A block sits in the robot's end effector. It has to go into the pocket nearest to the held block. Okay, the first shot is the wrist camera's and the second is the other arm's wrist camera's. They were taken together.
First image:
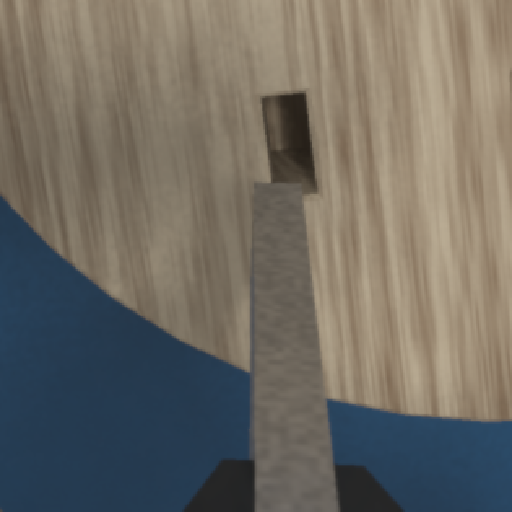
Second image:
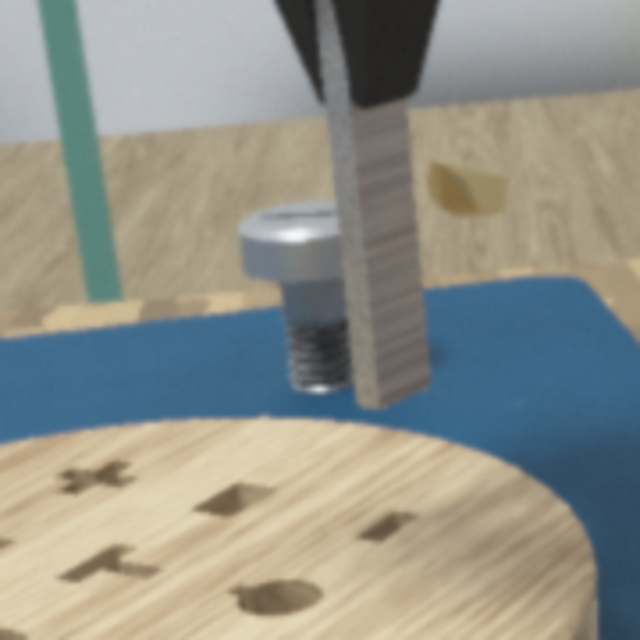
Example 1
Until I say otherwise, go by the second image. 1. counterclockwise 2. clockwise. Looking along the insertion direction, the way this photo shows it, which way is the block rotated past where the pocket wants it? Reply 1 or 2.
2
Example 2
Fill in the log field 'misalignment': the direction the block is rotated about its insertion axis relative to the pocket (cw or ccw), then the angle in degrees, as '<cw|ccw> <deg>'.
cw 9
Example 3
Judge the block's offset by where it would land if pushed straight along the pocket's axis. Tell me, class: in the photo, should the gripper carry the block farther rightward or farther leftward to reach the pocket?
It should carry it farther leftward.
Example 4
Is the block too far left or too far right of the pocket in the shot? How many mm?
Right, 4 mm
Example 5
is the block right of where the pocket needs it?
yes
